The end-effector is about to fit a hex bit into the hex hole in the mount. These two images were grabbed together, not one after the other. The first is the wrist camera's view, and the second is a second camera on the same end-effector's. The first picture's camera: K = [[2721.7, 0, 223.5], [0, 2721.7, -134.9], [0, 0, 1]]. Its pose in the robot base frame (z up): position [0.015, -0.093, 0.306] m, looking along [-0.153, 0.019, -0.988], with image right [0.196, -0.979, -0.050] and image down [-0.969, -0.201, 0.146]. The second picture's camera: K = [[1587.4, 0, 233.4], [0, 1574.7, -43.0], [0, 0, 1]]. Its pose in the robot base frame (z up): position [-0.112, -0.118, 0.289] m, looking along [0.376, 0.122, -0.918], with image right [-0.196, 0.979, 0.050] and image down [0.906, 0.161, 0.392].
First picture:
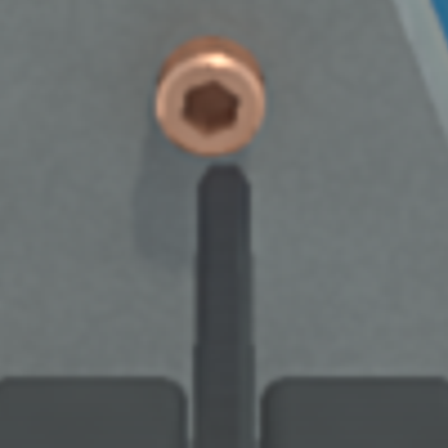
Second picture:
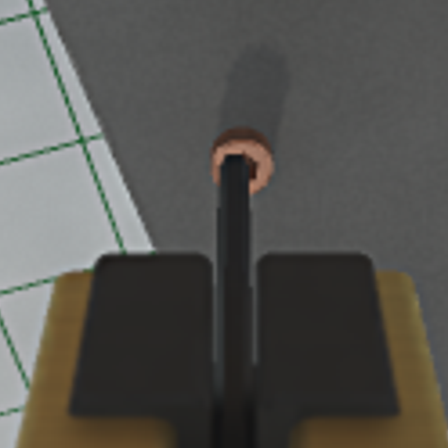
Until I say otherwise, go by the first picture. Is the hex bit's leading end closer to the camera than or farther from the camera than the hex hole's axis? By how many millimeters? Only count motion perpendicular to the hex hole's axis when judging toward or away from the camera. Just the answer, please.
2.7 mm farther
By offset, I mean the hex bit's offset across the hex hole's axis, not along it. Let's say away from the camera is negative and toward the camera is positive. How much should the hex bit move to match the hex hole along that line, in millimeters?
+2.7 mm
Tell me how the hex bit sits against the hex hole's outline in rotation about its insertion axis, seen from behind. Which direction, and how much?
Clockwise, 21 degrees
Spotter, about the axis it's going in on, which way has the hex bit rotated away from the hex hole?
Clockwise
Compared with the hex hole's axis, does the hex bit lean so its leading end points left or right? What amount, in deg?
0°
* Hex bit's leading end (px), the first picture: (223, 182)
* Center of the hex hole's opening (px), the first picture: (210, 108)
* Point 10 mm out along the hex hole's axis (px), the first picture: (209, 168)
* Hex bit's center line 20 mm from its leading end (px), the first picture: (223, 323)
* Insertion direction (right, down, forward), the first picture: [0.00, -0.27, 0.96]
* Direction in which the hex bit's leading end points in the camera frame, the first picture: [0.00, -0.27, 0.96]
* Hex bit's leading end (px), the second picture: (233, 165)
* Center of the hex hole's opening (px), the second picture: (241, 169)
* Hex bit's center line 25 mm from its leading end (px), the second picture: (233, 275)
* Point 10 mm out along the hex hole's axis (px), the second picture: (242, 207)
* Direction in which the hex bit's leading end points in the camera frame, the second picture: [0.00, -0.27, 0.96]
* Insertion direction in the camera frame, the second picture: [0.00, -0.27, 0.96]
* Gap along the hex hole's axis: 5.5 mm
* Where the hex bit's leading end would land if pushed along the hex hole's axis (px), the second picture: (233, 145)
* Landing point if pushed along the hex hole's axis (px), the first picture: (223, 149)
